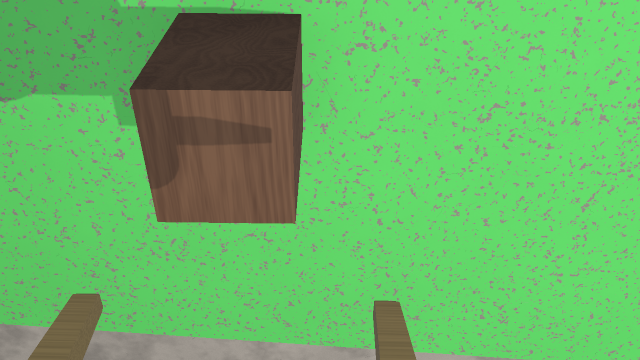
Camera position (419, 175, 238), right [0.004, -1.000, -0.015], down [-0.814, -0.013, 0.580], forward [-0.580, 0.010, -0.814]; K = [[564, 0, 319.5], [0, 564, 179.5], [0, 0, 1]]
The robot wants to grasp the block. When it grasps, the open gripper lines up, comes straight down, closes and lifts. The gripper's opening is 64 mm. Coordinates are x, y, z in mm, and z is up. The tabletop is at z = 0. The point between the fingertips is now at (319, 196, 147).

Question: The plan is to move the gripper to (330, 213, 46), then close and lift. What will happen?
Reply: It's held firmly, and lifts cleanly.
